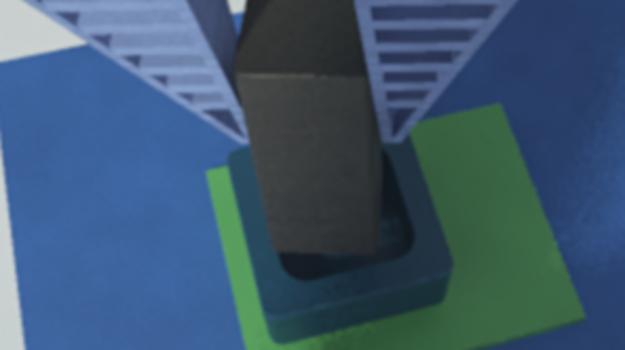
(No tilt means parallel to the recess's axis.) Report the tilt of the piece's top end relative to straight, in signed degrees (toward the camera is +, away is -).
-10°
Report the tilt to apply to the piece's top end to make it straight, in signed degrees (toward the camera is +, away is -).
+10°
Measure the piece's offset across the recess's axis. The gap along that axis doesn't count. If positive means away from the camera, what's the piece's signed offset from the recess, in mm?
-3 mm
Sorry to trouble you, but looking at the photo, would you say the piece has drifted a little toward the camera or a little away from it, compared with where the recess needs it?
toward
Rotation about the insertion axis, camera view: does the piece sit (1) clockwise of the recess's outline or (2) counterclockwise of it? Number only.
1
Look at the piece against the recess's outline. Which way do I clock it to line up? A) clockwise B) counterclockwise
B
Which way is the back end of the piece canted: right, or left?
It's canted left.
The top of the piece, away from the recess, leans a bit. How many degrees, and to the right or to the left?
2° to the left
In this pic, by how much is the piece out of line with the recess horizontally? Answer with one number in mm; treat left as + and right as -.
+2 mm
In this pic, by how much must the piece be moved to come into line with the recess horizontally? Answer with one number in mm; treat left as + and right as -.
-2 mm
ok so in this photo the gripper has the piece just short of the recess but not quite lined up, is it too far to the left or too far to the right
too far to the left
